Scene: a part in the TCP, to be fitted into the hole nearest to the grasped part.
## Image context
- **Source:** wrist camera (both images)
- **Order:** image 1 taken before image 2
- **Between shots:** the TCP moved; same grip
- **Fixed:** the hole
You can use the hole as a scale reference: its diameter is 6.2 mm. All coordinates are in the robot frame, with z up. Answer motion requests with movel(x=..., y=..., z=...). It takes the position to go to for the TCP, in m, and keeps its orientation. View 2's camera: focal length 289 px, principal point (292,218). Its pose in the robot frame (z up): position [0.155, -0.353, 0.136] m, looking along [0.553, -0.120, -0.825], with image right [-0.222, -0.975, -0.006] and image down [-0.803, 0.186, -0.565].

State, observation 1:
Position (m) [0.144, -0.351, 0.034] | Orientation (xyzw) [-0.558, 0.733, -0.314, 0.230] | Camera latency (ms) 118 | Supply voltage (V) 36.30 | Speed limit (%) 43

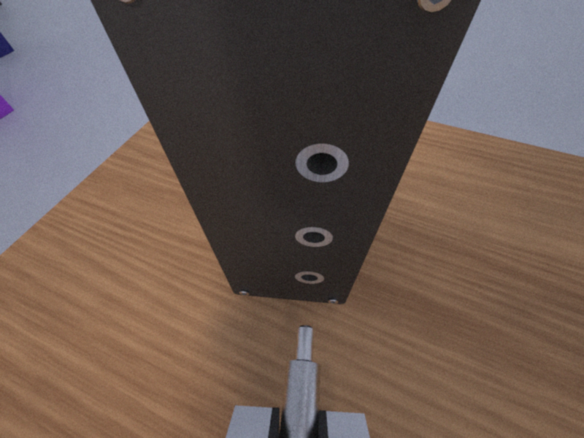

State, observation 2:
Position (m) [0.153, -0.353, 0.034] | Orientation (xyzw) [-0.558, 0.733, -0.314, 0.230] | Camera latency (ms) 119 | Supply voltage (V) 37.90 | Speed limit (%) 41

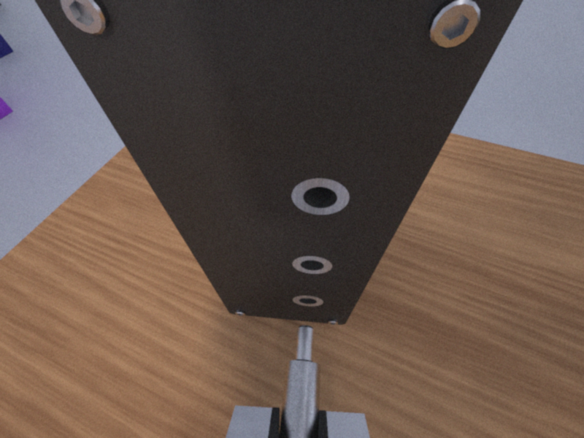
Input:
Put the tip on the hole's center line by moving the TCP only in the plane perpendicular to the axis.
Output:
movel(x=0.153, y=-0.353, z=0.034)

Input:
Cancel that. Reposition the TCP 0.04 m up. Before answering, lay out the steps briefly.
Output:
Now at [0.153, -0.353, 0.034]
Move by [0.000, 0.000, 0.040]
x: 0.153 + 0.000 = 0.153
y: -0.353 + 0.000 = -0.353
z: 0.034 + 0.040 = 0.074
Answer: movel(x=0.153, y=-0.353, z=0.074)

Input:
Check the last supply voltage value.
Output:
37.90 V
